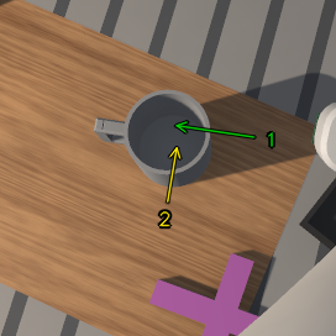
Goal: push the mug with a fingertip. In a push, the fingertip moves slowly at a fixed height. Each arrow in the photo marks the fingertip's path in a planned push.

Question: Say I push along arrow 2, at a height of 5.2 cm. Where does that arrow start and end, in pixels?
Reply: From (167, 202) to (176, 147)

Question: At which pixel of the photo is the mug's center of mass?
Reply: (164, 141)

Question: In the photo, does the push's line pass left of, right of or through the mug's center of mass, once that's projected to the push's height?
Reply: Right of it

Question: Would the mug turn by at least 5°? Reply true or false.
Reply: true
